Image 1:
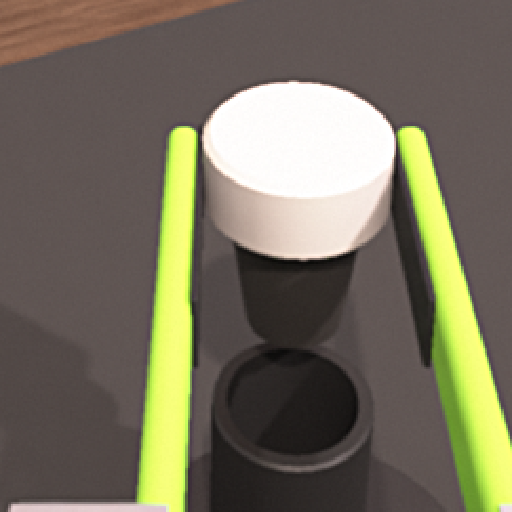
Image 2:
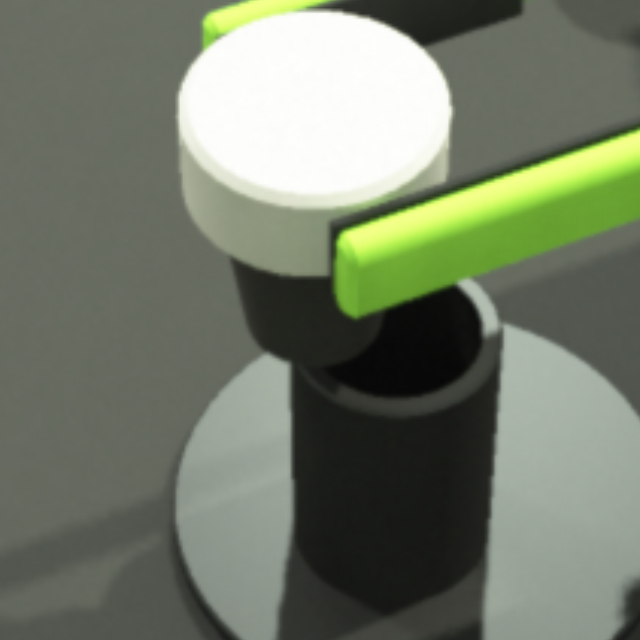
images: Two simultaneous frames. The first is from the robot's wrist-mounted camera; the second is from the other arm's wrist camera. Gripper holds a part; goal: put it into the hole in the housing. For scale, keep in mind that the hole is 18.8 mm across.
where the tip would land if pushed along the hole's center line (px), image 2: (314, 356)
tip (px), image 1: (293, 311)
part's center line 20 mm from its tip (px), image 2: (313, 182)
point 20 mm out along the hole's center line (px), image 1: (298, 286)
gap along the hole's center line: 7.0 mm
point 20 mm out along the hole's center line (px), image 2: (399, 201)
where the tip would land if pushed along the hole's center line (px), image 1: (291, 348)
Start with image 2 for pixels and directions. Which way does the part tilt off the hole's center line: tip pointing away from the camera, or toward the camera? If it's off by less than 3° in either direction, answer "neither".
neither
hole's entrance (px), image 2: (395, 330)
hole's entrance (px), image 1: (292, 399)
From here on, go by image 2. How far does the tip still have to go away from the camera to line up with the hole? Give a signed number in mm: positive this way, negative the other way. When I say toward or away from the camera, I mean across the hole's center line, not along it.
3.7
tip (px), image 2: (313, 313)
